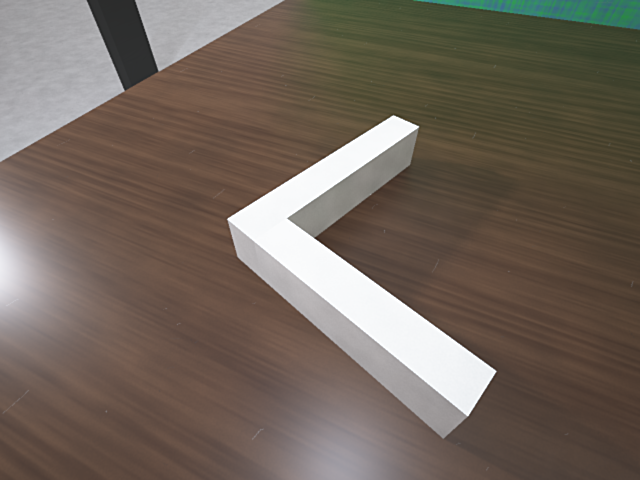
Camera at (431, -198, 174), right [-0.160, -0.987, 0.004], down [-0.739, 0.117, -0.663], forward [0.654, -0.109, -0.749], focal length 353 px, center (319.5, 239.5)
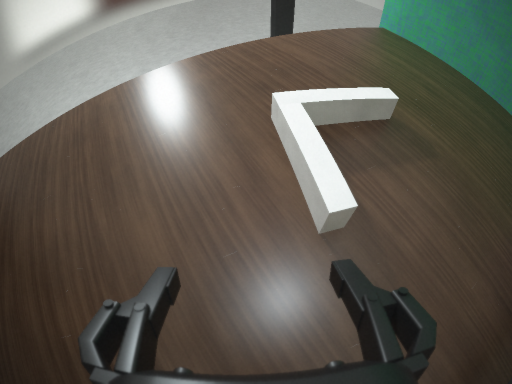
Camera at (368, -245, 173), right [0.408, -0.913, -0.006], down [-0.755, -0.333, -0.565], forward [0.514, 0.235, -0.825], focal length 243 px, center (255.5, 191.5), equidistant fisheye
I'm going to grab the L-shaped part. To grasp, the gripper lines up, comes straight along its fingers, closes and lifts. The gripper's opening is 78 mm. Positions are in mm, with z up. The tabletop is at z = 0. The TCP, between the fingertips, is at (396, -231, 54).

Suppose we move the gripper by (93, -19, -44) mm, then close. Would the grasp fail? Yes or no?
No

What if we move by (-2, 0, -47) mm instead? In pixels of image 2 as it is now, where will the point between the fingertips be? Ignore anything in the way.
(254, 295)

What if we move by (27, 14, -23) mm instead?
(252, 239)

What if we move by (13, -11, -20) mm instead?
(281, 273)

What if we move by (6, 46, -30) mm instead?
(195, 251)

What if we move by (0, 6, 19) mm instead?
(241, 259)

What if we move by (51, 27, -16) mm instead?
(249, 197)

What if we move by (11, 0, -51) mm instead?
(261, 281)
